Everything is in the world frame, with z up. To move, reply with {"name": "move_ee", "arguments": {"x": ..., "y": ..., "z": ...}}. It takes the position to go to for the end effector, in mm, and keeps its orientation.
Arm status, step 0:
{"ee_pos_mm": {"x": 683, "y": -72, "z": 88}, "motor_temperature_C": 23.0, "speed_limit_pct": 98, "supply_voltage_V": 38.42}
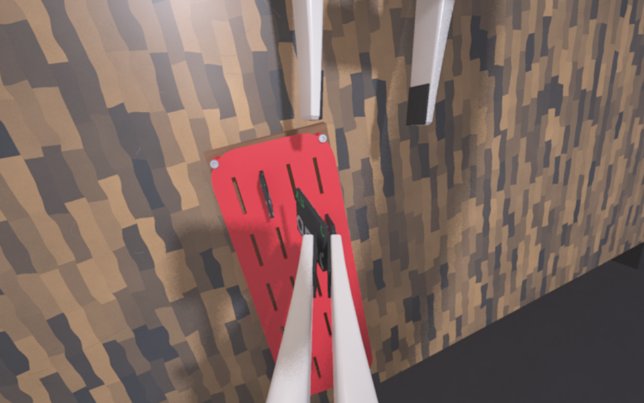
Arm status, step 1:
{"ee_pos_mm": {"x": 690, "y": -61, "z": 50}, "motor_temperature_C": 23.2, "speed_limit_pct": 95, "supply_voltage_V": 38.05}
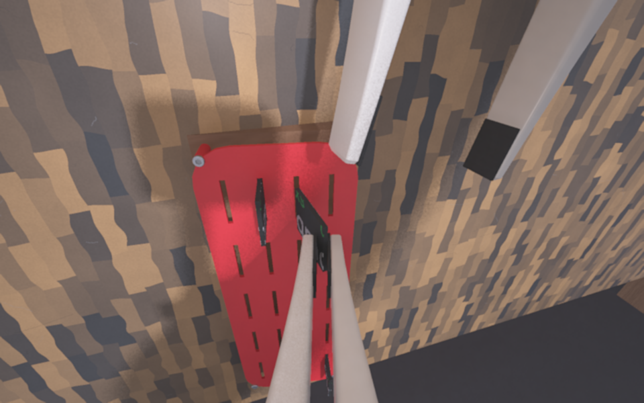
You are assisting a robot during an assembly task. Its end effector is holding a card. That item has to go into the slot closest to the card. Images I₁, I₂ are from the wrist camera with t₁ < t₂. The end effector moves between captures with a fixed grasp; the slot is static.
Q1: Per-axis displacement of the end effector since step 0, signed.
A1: {"x": 7, "y": 11, "z": -38}
